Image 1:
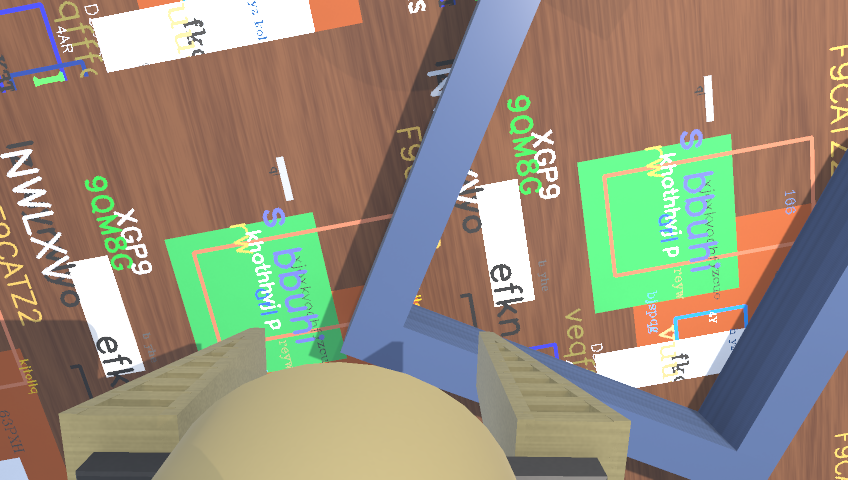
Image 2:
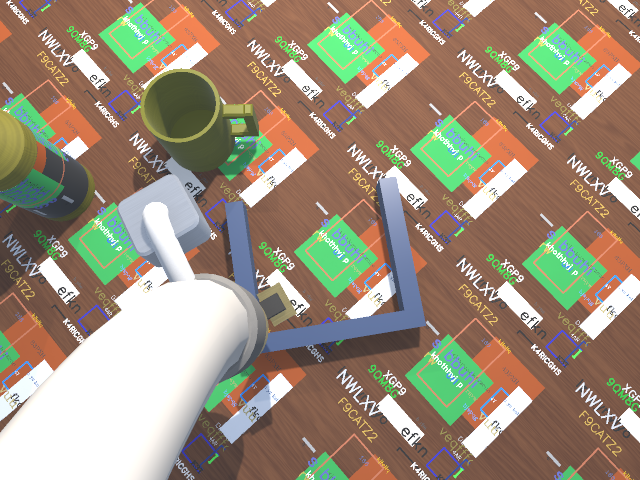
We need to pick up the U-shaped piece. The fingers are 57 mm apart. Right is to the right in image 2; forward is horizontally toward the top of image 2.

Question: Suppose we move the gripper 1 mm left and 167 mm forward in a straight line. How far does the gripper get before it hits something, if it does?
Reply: All the way
